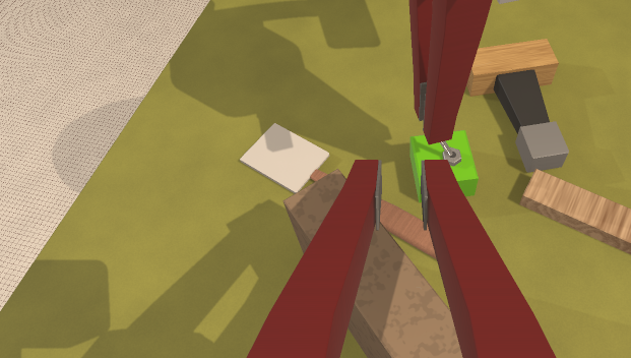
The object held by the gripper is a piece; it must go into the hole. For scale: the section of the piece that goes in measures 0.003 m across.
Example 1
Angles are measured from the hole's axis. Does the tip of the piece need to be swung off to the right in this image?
No.
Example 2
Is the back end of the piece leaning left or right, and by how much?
Left, 29°
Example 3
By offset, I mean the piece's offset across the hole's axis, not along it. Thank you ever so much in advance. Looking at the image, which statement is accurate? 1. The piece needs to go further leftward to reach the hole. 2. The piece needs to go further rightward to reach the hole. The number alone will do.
2
